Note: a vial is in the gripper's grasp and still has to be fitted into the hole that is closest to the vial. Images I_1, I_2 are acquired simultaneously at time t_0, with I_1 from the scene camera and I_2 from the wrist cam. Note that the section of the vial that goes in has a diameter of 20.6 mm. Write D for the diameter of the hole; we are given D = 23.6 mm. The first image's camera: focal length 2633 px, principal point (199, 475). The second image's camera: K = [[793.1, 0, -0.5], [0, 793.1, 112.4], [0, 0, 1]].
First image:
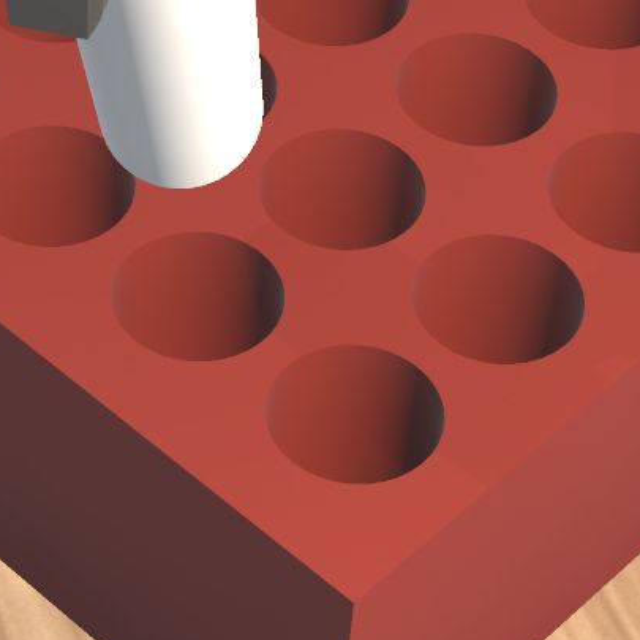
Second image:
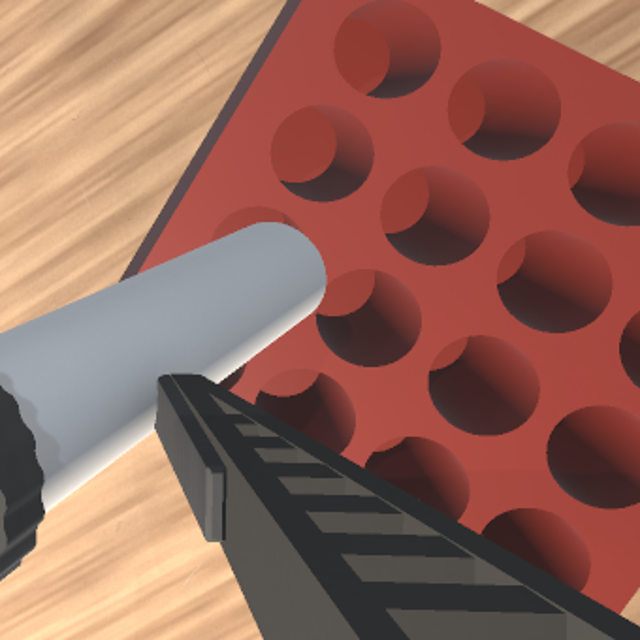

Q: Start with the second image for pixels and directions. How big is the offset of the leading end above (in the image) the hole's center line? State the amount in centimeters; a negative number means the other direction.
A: 0.29
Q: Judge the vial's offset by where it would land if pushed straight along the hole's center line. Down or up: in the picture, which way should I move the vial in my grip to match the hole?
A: down
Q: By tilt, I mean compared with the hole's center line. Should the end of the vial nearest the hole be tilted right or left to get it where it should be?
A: left
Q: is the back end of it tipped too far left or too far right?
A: left
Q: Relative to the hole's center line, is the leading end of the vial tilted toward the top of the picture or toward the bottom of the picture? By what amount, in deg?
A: up, 3°
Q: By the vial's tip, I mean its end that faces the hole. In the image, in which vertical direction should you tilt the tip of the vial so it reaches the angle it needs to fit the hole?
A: Down
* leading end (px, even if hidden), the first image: (181, 112)
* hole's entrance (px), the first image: (197, 295)
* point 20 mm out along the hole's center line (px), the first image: (201, 191)
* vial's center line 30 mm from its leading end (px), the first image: (166, 27)
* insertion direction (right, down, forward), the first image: [-0.02, 0.62, 0.79]
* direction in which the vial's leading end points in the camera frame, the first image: [0.05, 0.19, 0.98]
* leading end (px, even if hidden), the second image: (276, 270)
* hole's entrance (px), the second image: (259, 254)
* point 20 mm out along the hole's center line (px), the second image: (268, 271)
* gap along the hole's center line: 3.31 cm
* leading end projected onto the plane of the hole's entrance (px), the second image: (259, 242)
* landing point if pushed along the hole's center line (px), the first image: (177, 289)
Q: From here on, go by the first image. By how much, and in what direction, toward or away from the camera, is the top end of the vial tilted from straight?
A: 27° toward the camera
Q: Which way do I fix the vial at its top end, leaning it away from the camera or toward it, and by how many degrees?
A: Away from the camera, 27°
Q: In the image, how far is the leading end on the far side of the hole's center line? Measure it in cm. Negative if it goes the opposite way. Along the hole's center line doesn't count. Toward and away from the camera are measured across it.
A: 0.09
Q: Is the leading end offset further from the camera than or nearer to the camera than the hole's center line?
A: further
